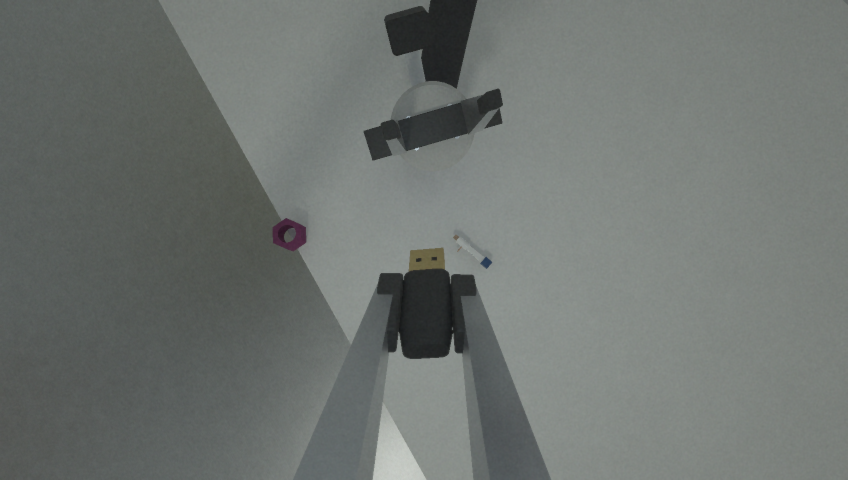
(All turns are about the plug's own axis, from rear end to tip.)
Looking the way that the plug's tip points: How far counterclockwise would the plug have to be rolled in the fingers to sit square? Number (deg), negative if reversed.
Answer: -8
